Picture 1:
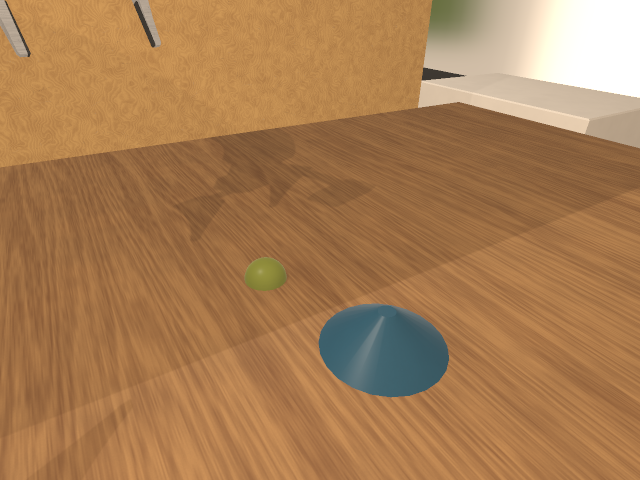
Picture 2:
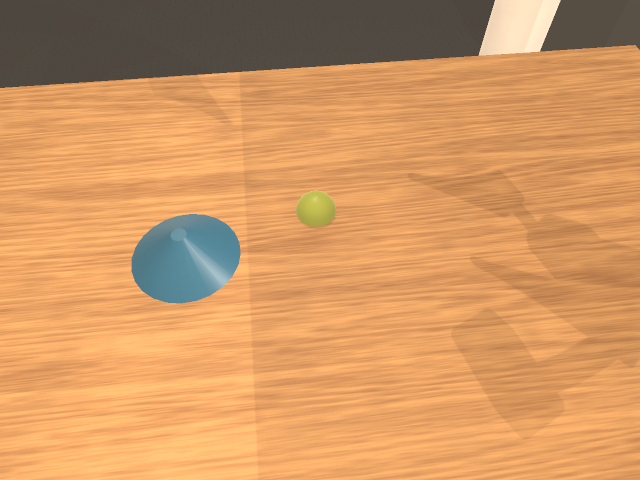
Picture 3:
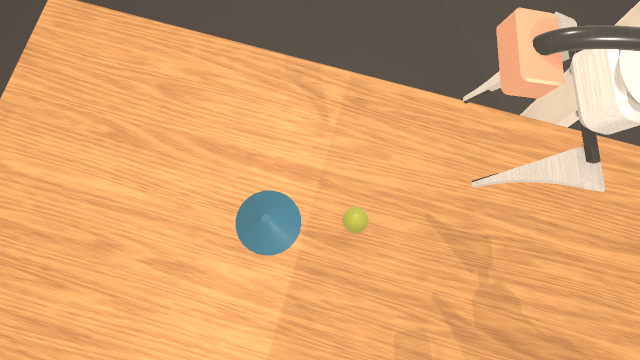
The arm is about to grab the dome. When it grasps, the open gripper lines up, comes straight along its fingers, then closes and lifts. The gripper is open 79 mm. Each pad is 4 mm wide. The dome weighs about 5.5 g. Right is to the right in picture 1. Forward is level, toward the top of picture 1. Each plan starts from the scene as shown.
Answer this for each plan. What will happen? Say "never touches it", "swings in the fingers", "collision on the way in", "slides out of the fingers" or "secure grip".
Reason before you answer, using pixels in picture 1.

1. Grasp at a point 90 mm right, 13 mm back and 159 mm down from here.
Open fingertips: [208, 287] and [283, 248]
Their height above the table: -1 mm
Way in: a finger hits the table at [206, 286].
Answer: collision on the way in

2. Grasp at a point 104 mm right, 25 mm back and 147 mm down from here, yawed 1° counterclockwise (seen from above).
Open fingertips: [223, 285] and [297, 242]
Their height above the table: 12 mm
Way in: clear.
The fingers overlap it by 4 mm from their tips.
They meet a corner or a slope.
That's too steep for friction to hold.
Answer: slides out of the fingers
